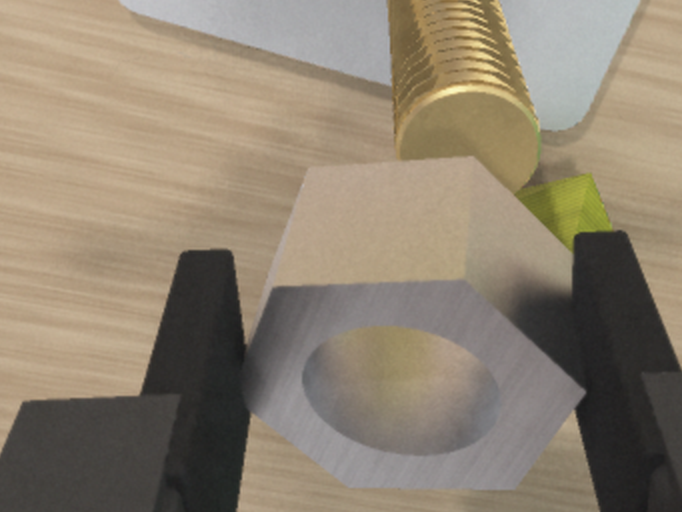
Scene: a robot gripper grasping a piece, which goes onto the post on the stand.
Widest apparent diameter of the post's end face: 138 px
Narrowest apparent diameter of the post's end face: 116 px
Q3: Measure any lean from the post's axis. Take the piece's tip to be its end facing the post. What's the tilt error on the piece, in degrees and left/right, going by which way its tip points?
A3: 10° right
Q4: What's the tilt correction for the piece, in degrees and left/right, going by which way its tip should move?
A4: 10° left
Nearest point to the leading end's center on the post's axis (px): (482, 229)
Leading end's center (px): (417, 264)
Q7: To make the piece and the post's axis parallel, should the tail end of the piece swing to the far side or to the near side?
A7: Near side
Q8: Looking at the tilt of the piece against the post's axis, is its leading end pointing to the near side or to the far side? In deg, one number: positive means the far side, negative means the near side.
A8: -7
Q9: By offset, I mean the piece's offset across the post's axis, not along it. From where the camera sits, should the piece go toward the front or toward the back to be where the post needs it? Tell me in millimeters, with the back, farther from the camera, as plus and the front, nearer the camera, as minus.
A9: -3.9 mm
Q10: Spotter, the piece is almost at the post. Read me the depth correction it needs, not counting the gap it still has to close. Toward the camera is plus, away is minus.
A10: +3.9 mm
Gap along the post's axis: 0.0161 m
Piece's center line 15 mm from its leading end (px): (402, 376)
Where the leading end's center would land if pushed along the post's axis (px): (411, 183)
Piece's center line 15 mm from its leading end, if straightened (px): (424, 363)
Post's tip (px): (468, 151)
